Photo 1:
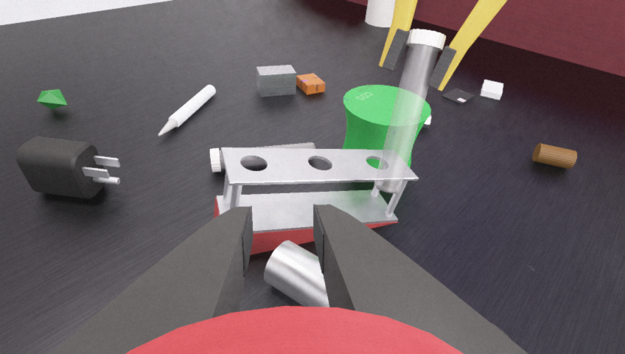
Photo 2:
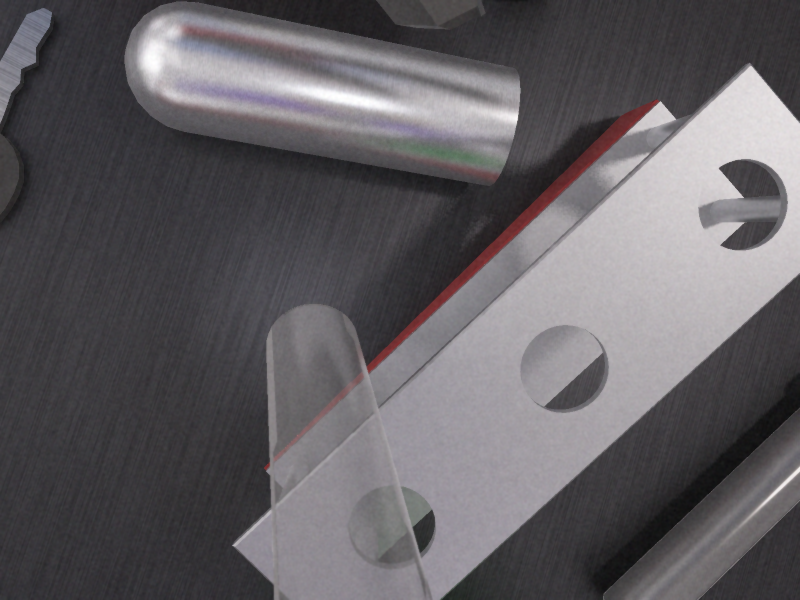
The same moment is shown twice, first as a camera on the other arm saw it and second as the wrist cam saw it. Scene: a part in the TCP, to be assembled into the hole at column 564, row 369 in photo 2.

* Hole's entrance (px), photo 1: (320, 162)
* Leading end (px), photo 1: (386, 189)
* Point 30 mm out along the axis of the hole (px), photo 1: (333, 118)
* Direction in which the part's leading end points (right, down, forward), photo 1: [-0.20, 0.95, 0.24]
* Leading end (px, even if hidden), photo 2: (312, 342)
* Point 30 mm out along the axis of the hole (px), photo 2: (628, 419)
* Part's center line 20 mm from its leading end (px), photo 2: (323, 413)
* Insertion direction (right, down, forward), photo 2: [-0.03, -0.11, 0.99]
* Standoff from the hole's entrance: 5.6 mm
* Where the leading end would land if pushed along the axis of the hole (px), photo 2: (315, 336)
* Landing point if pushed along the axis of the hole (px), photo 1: (383, 197)

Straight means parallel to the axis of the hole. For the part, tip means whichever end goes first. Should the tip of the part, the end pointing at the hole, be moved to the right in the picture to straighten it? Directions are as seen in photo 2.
Yes

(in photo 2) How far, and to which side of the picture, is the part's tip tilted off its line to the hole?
9° to the left

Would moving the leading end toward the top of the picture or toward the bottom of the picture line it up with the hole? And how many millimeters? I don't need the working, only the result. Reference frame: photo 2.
5.9 mm down

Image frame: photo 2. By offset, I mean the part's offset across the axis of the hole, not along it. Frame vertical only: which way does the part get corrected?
Toward the bottom

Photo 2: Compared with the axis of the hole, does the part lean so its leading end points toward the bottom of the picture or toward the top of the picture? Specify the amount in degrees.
19° up

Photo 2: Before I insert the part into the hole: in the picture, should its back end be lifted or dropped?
Lifted

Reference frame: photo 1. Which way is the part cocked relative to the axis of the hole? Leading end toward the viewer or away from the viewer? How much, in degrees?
20° toward

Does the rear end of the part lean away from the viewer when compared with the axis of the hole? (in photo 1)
Yes

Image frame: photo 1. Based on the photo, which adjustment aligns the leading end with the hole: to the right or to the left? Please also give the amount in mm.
40.8 mm left

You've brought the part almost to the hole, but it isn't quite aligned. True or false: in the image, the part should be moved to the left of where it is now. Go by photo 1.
True
